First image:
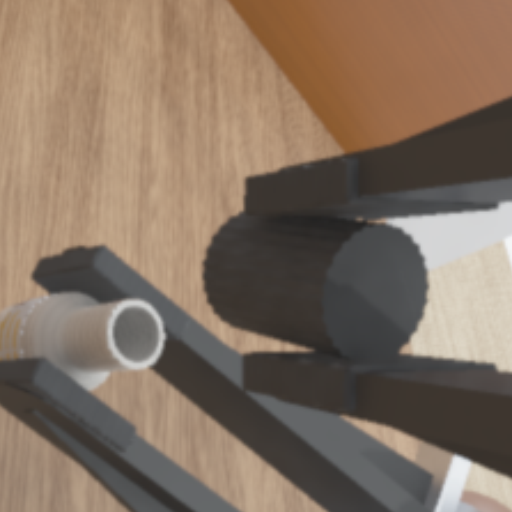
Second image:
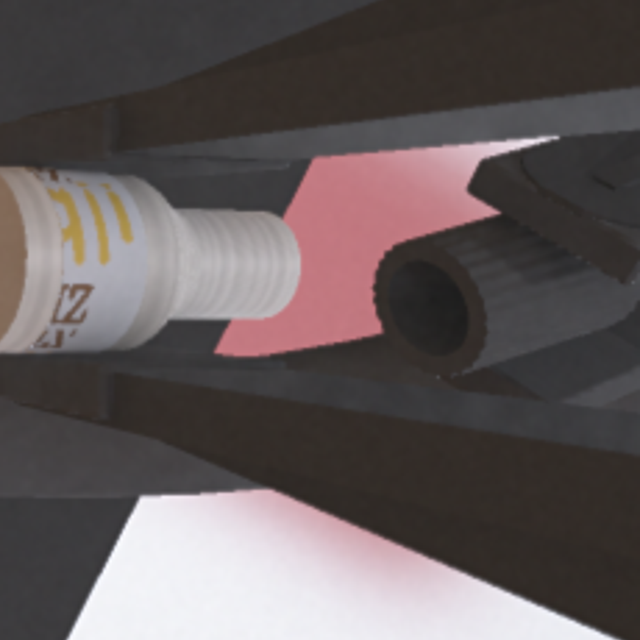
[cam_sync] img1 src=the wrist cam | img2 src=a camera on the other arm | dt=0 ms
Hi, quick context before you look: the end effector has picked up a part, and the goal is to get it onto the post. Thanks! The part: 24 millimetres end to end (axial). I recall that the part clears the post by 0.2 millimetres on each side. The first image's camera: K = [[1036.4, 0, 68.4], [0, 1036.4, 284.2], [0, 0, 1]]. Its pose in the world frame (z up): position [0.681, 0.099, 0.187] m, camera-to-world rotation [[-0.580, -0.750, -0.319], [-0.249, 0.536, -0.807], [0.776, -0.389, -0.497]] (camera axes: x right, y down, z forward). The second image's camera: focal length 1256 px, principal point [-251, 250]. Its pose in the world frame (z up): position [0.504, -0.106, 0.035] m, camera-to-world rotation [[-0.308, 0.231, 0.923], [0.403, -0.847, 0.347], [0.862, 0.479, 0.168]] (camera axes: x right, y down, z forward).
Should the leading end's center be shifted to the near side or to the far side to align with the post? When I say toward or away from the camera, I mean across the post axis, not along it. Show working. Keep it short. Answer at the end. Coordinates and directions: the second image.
The second image: leading end at [427, 308], post at [261, 265]
The first image: leading end at [252, 269], post at [136, 333]
Let g be the gap along the axis, d the offset away from the second image's camera, and s the offset downward in the second image
s ≈ 4.8 mm
In the second image it looks 18.8 mm out along the axis: 0.72 g - 0.69 d + 0.02 s = 18.8
In the first image it looks -6.7 mm across the axis (down is positive): -0.66 d - 0.75 s = -6.7
Solving: g = 30.5 mm, d = 4.7 mm
Answer: near side

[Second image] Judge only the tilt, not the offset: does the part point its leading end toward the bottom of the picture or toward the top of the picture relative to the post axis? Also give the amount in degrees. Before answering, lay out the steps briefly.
Leading end at [427, 308]
20 mm back along its center line: [552, 270]
If it were straight, that would be at [541, 309]
The difference has a component of 38.9 px toward the top of the picture
At about 7.88 px/mm, that's 38.9 / 7.88 = 4.9 mm
Its tail end leans asin(4.9 / 20) = 14° that way, so its leading end points toward the bottom of the picture
Answer: down, 14°

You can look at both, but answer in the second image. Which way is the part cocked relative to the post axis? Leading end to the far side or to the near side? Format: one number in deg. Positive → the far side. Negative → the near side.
6
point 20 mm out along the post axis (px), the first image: [213, 323]
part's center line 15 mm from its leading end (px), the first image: [324, 284]
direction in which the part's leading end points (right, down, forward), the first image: [-0.46, -0.14, 0.88]
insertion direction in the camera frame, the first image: [-0.52, 0.12, 0.84]
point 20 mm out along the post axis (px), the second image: [396, 267]
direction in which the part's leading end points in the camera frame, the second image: [-0.94, 0.23, -0.27]
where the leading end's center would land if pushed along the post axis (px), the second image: [229, 307]
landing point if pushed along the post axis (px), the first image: [128, 294]

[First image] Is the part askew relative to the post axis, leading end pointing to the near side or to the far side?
far side

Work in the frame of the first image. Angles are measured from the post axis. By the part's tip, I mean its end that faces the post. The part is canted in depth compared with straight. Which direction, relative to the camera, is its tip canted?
Away from the camera

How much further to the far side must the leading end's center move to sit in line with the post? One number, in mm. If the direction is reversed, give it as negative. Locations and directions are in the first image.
0.2
